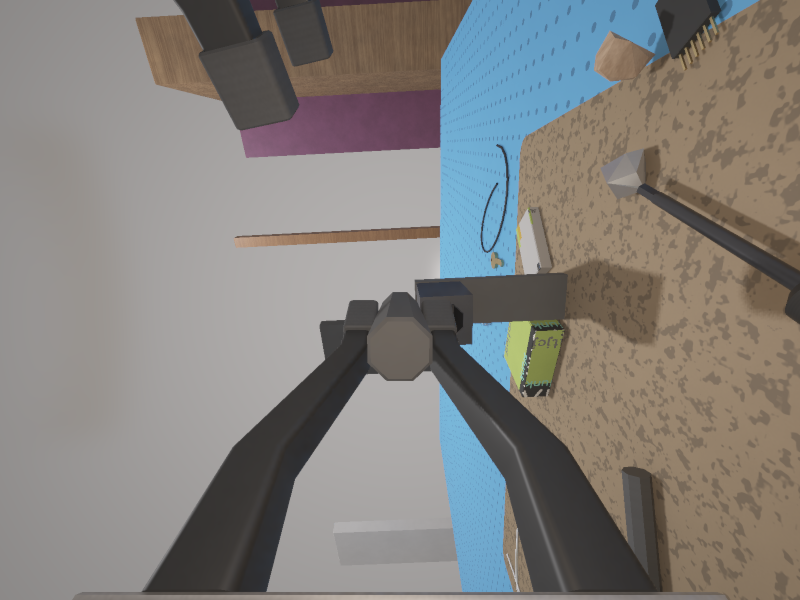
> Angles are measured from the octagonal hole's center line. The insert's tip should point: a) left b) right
b

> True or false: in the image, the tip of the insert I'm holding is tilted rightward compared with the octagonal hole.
False

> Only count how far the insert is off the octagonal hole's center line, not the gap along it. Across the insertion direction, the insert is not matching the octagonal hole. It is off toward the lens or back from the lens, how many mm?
Toward the lens, 21.5 mm.

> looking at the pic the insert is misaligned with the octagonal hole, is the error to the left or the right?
to the left

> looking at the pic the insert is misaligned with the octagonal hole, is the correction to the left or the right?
to the right

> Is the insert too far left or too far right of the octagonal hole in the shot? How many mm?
Left, 21.1 mm

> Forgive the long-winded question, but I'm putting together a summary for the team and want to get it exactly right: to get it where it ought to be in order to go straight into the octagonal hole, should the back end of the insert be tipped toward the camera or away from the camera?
Away

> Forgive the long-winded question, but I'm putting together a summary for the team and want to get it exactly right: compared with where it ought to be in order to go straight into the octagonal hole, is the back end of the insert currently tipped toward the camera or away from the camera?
Toward
